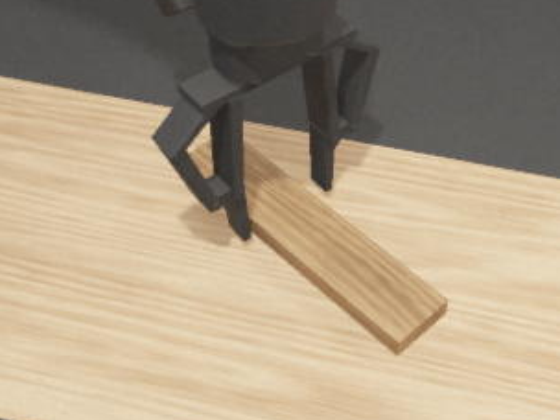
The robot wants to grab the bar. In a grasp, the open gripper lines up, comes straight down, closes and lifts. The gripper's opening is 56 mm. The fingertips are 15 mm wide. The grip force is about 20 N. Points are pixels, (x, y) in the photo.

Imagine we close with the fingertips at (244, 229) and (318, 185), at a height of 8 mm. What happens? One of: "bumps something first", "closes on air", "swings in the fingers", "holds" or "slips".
holds
